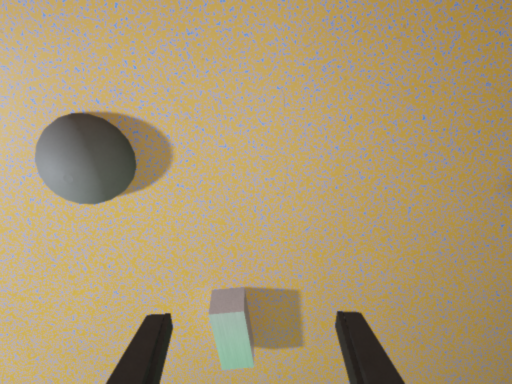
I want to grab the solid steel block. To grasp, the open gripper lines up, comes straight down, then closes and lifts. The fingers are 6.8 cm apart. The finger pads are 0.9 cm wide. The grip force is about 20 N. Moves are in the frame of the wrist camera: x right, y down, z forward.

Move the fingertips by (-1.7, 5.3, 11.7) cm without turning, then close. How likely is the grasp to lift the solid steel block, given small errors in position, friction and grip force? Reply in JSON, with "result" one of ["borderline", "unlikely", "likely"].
{"result": "borderline"}

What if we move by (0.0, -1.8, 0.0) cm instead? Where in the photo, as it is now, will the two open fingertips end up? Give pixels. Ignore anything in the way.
(172, 276) and (335, 274)

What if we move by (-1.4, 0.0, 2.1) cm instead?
(153, 303) and (296, 301)

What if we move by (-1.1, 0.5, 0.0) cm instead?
(145, 333) and (309, 331)

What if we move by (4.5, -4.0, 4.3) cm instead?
(275, 216) and (401, 215)

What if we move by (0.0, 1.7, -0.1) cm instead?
(171, 361) and (335, 358)
